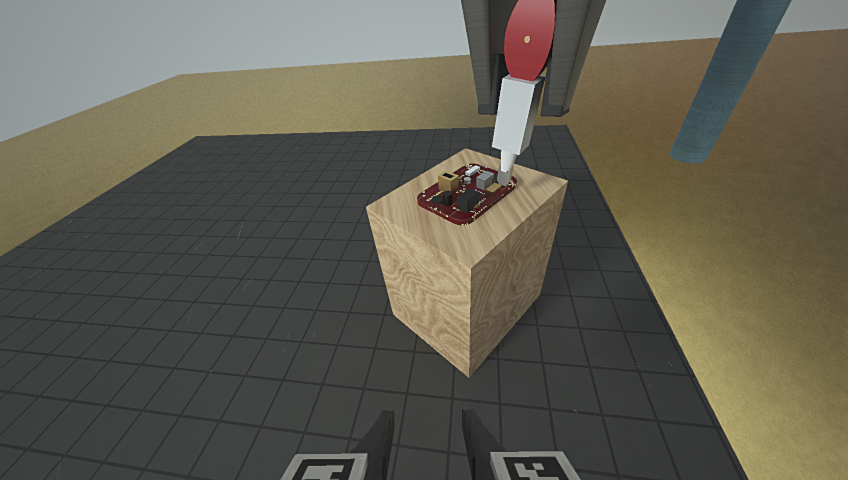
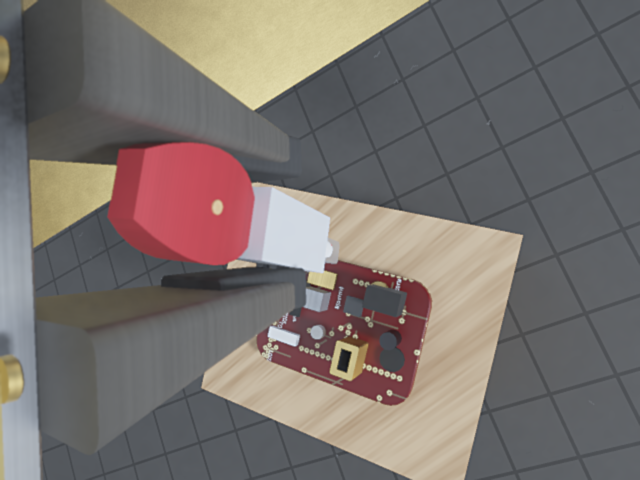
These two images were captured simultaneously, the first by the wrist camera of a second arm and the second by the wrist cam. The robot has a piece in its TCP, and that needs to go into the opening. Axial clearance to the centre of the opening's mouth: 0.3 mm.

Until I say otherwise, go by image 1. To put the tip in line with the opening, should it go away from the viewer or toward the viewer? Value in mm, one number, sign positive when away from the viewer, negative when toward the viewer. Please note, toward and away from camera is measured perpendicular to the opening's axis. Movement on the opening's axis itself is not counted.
10
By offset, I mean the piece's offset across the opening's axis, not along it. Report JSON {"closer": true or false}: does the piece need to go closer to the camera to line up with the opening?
{"closer": false}
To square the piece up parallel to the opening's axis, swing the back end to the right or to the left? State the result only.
left
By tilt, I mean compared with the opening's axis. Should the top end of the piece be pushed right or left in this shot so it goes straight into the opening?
Left.
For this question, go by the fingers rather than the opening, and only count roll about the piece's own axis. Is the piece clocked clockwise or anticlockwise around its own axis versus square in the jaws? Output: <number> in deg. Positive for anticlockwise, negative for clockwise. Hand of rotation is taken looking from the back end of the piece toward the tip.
-6.0
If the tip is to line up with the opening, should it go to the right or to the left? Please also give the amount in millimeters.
left, 31 mm
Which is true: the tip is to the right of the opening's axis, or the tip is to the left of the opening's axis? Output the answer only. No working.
right
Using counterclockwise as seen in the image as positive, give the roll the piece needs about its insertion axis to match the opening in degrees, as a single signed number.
-8.2
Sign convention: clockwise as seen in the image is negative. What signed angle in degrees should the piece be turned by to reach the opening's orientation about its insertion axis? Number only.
-8.2
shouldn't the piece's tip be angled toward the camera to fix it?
yes
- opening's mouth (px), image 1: (448, 175)
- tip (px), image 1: (502, 184)
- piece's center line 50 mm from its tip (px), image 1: (522, 87)
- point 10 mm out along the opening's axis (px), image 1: (447, 159)
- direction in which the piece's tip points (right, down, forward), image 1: [0.01, 0.71, 0.70]
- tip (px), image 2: (335, 253)
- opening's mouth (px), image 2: (344, 360)
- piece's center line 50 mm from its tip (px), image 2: (251, 225)
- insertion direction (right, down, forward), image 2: [0.39, 0.05, 0.92]
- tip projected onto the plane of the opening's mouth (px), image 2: (335, 253)
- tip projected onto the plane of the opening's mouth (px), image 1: (502, 184)
